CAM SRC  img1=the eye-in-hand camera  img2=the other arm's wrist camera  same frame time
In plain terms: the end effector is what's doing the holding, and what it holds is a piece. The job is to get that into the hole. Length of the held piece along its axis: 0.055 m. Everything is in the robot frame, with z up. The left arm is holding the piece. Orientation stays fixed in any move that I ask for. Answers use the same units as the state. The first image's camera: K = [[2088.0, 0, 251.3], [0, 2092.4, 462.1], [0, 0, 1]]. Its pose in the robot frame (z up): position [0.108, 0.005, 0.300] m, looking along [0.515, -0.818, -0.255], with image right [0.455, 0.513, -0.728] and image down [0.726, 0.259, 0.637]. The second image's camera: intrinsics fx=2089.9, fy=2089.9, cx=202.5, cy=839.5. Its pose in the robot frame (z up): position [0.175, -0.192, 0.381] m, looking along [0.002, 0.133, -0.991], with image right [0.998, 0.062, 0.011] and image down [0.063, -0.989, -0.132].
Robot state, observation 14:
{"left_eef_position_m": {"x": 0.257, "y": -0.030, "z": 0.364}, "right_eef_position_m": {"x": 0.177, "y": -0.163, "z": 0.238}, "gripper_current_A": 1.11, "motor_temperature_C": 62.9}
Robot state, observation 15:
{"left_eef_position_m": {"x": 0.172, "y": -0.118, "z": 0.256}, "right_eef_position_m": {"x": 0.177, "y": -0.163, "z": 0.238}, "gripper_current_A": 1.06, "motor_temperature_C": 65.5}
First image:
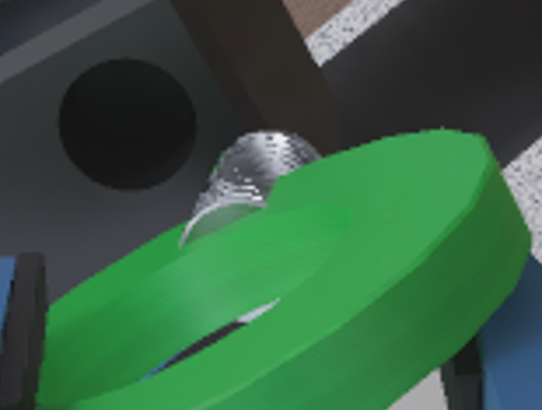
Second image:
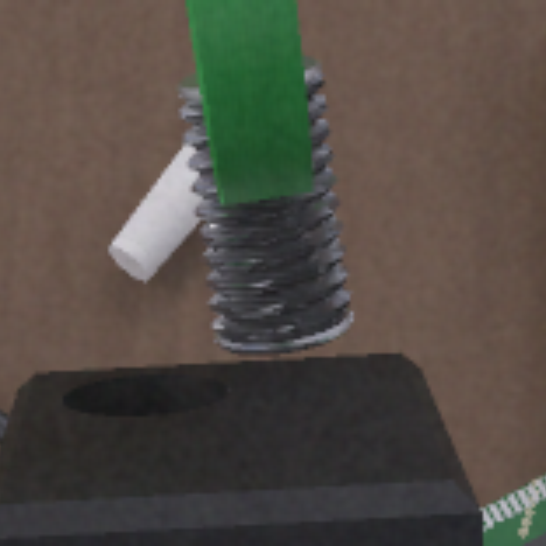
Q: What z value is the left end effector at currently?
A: 0.256
